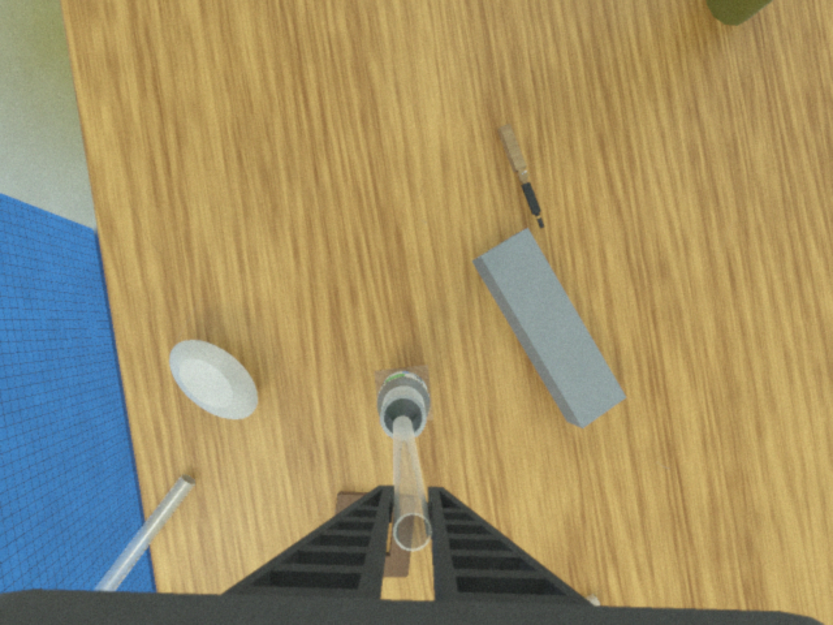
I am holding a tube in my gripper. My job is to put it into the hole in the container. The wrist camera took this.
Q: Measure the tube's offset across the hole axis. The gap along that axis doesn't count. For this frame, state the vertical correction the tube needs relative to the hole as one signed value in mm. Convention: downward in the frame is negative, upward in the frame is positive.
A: +4.0 mm
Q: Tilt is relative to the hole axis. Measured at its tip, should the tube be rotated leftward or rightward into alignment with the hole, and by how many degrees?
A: Rightward, 2°
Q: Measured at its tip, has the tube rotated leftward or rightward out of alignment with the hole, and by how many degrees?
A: Leftward, 2°
